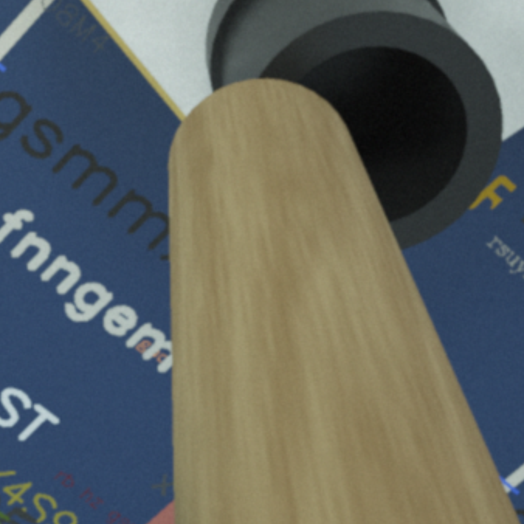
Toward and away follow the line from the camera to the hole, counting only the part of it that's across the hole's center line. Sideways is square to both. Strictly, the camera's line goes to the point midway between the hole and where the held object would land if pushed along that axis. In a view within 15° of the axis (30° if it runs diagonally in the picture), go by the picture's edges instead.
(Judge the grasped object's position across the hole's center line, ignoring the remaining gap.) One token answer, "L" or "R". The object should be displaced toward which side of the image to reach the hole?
R

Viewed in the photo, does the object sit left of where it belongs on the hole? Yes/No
Yes

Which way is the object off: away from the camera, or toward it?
toward

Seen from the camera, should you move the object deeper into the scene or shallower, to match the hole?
Deeper

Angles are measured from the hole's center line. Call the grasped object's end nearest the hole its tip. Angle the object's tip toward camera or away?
toward

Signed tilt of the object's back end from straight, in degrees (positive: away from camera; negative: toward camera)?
-2°
